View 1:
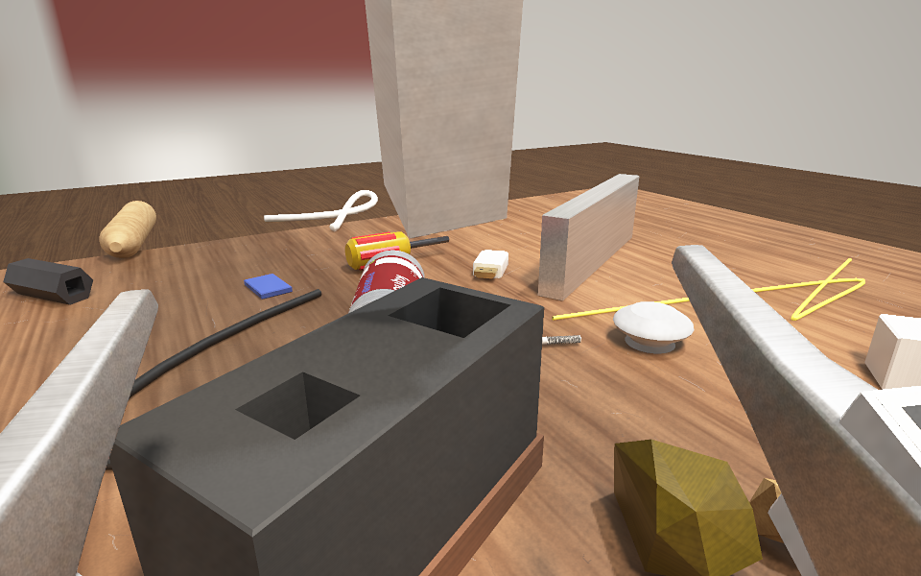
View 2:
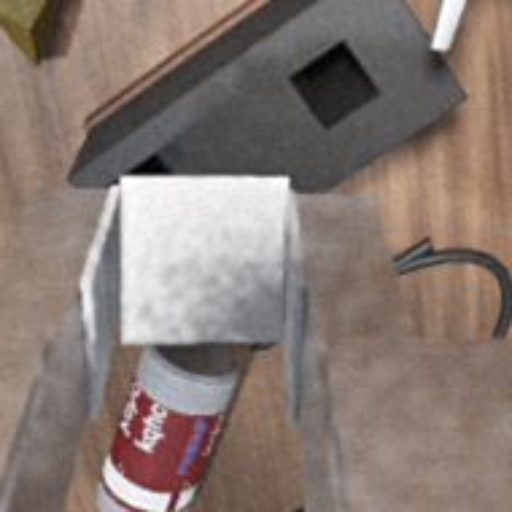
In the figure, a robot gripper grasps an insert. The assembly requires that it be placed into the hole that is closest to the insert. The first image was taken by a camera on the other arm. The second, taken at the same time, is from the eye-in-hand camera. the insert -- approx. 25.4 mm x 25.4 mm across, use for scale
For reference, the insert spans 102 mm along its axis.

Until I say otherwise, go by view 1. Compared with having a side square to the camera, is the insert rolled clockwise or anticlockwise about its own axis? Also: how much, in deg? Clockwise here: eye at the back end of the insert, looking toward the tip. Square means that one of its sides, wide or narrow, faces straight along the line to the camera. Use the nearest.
Anticlockwise, 17 deg
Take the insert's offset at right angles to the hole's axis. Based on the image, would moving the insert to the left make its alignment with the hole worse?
Yes
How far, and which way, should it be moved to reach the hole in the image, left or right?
1.8 mm right
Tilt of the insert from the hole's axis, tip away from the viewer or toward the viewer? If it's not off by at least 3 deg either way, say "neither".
Away
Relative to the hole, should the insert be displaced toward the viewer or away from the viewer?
Away from the viewer
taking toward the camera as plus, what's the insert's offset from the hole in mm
+8.0 mm
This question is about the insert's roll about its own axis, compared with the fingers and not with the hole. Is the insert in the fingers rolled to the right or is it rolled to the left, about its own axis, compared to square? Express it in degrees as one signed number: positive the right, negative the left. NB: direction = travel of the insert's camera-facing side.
1
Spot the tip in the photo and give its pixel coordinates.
[443, 203]
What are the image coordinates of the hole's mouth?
[450, 310]
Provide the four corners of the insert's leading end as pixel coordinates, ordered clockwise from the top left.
[388, 188], [469, 173], [502, 219], [411, 238]
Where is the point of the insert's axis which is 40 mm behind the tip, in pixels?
[439, 45]
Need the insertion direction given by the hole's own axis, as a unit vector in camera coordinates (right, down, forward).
[0.01, 0.93, 0.37]
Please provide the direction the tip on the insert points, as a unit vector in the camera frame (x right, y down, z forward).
[0.00, 0.73, 0.68]
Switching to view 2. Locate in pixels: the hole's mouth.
[164, 202]
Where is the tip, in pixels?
[170, 226]
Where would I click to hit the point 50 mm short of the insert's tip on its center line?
[183, 239]
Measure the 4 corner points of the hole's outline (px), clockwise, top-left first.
[98, 192], [172, 139], [229, 212], [155, 261]
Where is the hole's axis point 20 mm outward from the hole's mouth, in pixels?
[158, 229]
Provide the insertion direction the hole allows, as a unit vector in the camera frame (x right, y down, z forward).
[0.03, -0.41, 0.91]
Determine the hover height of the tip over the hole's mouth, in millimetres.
34.2 mm
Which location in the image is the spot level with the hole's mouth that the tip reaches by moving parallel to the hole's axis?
[178, 179]
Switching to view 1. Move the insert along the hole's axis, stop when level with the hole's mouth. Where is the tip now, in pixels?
[444, 321]
